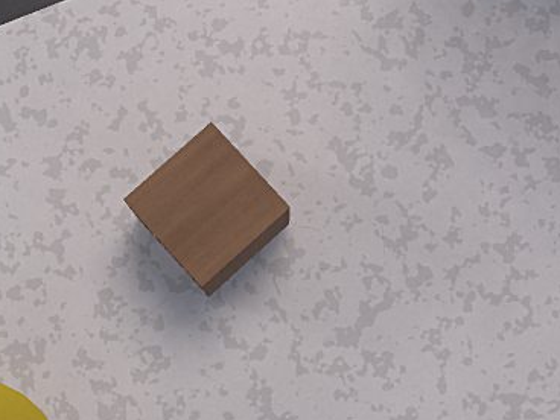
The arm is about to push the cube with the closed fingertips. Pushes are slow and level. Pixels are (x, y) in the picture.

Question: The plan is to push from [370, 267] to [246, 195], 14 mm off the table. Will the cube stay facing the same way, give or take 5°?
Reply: No
